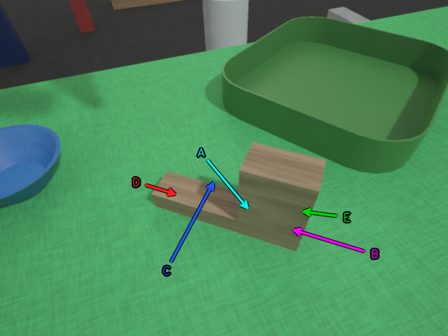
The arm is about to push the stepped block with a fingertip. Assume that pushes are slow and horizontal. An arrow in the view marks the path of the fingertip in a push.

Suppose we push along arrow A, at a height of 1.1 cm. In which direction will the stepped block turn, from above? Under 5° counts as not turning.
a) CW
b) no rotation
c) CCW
c
